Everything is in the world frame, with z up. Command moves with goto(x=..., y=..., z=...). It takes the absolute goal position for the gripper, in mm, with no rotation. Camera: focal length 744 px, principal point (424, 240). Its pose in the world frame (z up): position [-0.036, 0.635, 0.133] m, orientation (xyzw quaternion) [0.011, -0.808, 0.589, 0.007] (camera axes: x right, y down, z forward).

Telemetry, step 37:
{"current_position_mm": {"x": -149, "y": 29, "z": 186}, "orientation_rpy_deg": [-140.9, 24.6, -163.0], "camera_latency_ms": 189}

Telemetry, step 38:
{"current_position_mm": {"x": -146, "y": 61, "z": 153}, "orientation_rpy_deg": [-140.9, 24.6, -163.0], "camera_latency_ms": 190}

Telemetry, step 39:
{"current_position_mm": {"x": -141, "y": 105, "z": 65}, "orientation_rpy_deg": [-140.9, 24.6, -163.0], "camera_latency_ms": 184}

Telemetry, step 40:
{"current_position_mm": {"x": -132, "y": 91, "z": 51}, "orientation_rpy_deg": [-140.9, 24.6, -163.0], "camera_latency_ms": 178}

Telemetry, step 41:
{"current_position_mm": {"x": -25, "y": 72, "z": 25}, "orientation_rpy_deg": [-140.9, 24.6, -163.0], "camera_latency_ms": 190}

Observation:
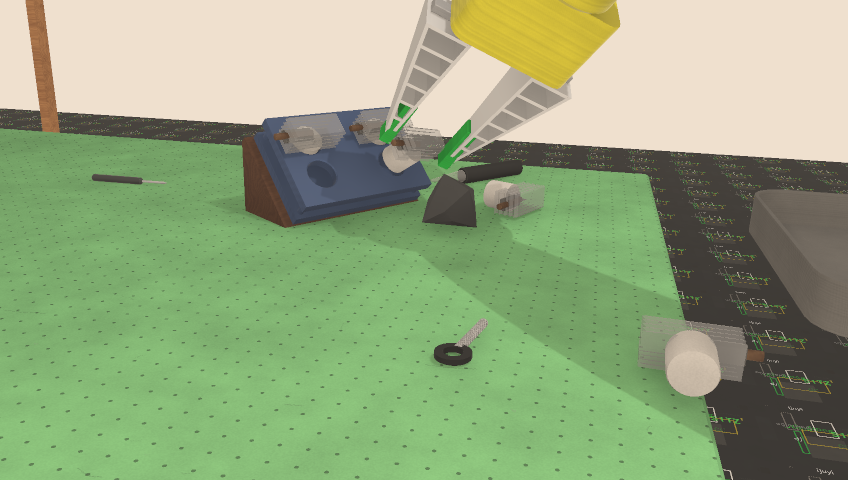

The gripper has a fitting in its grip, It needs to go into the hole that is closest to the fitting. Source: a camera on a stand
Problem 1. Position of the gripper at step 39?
{"x": -141, "y": 105, "z": 65}
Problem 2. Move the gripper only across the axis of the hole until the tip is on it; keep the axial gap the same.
goto(x=-27, y=69, z=26)
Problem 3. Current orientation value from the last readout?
[-140.9, 24.6, -163.0]
